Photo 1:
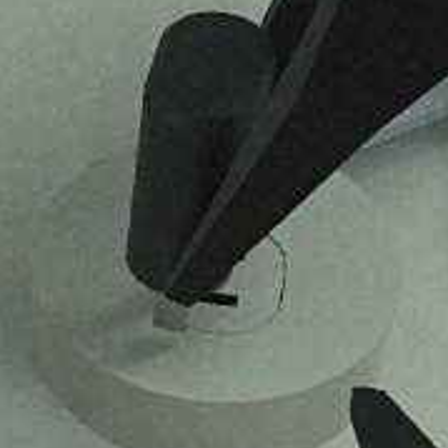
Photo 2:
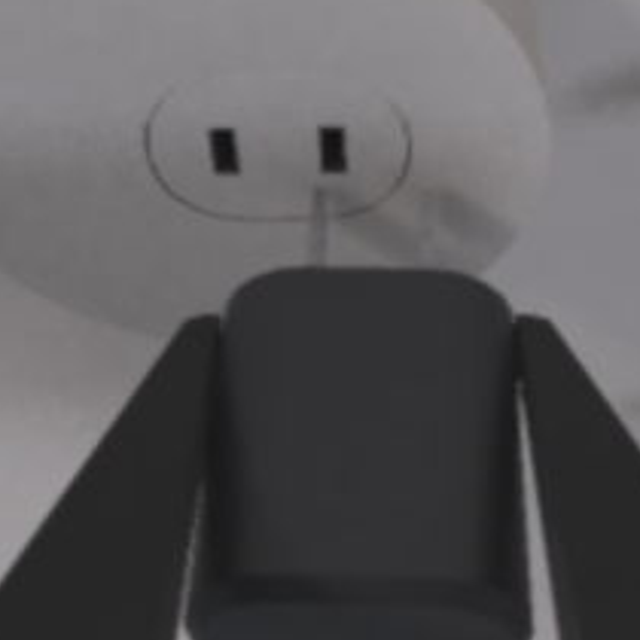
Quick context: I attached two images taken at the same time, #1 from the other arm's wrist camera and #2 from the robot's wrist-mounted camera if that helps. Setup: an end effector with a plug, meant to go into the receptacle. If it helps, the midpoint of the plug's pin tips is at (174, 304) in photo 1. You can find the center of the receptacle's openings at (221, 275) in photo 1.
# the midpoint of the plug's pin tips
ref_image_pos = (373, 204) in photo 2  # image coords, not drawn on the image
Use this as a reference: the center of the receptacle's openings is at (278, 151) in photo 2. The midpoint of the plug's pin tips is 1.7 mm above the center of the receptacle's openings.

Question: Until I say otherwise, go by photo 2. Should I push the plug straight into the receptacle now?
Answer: Not yet. Tilt the plug's rear end 4° farther from the camera, pivoting on its tip. Shift the plug 11 mm left and 7 mm closer to the camera. Then slide it straight in.
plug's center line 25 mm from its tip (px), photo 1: (189, 210)
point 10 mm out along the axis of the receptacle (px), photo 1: (224, 240)
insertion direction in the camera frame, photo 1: [0.02, 0.67, 0.74]
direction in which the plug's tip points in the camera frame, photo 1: [-0.05, 0.68, 0.73]
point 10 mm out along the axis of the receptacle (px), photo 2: (274, 216)
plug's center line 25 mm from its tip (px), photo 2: (367, 368)
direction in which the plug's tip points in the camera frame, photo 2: [0.03, -0.71, 0.71]
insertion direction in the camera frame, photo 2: [0.00, -0.75, 0.66]
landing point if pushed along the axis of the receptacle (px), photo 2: (373, 194)
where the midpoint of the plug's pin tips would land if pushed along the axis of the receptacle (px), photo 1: (174, 310)
